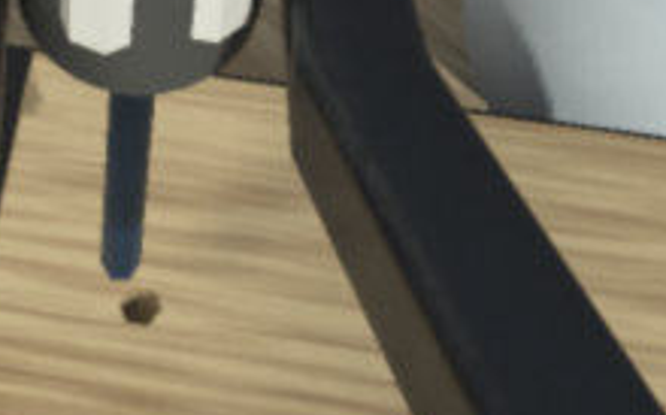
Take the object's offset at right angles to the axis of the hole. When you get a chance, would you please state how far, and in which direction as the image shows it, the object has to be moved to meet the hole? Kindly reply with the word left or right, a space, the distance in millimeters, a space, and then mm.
right 1.3 mm
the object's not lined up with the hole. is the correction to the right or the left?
to the right
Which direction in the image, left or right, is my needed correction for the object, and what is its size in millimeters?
Right, 1.3 mm
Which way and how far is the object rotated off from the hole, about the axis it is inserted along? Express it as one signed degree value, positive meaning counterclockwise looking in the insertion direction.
+9.8°
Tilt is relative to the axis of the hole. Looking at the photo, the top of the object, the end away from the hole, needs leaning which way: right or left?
left
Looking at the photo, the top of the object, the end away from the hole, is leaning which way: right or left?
right
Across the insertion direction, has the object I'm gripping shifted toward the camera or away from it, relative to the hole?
It has shifted toward the camera.
